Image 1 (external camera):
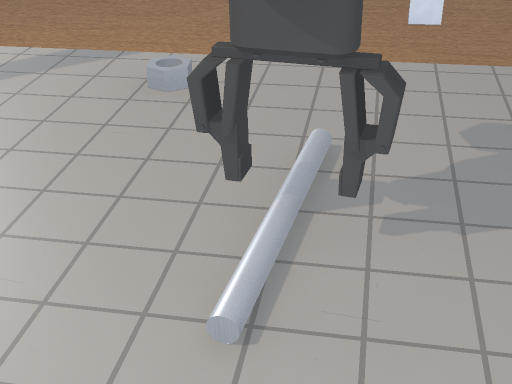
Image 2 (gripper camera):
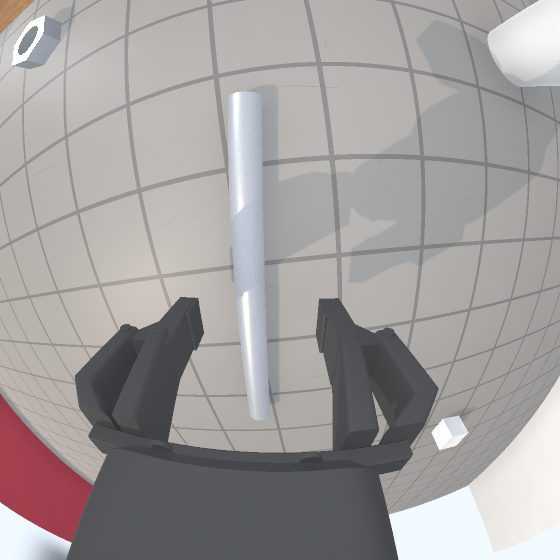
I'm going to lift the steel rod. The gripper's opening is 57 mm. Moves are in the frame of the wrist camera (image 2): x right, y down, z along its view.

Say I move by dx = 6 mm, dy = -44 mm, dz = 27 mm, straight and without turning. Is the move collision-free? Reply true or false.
false

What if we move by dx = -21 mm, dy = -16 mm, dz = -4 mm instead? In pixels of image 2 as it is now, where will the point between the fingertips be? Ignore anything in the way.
(212, 284)

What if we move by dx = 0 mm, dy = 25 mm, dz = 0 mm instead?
(258, 365)

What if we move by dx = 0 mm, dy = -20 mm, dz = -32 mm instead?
(250, 272)

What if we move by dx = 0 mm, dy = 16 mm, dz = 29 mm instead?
(262, 336)

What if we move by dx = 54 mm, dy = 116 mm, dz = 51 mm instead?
(333, 444)
